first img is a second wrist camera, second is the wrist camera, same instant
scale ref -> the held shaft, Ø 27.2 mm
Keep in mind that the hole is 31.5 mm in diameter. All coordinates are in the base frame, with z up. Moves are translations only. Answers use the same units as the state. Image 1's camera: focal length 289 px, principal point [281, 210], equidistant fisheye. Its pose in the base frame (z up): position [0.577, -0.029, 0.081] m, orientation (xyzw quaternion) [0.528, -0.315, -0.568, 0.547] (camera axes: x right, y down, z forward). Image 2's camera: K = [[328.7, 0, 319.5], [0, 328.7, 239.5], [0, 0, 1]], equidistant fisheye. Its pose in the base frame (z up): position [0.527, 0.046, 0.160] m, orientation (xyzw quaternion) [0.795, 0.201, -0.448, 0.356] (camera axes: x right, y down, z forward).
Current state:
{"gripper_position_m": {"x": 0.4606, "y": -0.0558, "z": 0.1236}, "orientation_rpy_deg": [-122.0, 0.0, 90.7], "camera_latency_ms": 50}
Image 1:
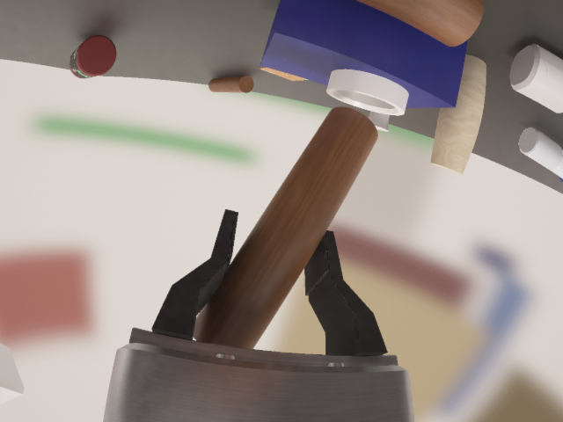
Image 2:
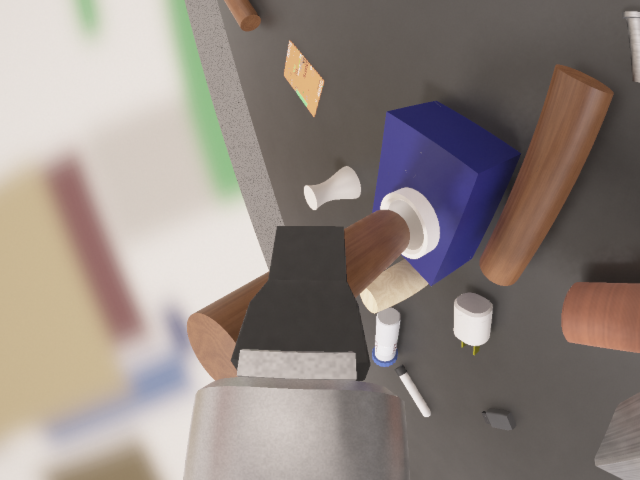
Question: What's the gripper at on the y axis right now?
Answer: -0.0558
